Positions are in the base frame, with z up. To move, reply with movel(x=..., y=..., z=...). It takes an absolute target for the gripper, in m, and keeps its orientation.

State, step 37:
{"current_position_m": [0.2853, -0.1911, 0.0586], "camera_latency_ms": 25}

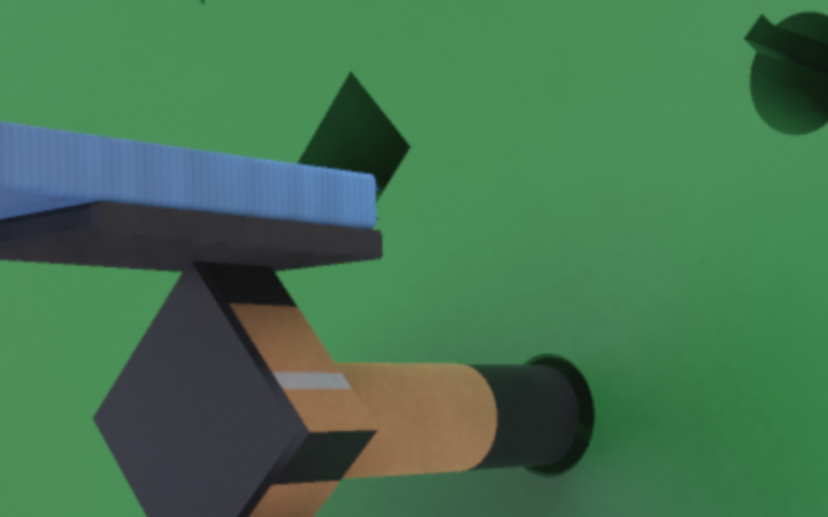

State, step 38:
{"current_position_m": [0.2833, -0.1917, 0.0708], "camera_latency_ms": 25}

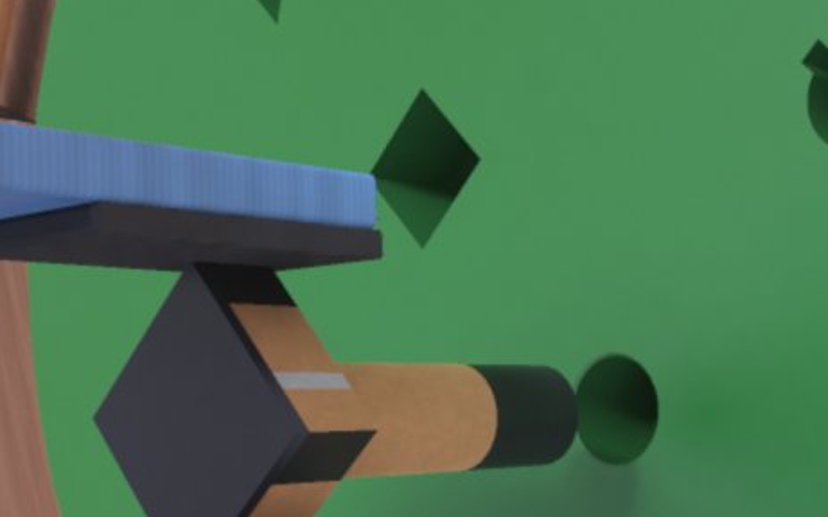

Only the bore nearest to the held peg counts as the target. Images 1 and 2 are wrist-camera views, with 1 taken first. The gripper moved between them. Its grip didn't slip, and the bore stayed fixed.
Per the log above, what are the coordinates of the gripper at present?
[0.2833, -0.1917, 0.0708]
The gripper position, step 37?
[0.2853, -0.1911, 0.0586]
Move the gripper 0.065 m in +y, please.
movel(x=0.2833, y=-0.1267, z=0.0708)
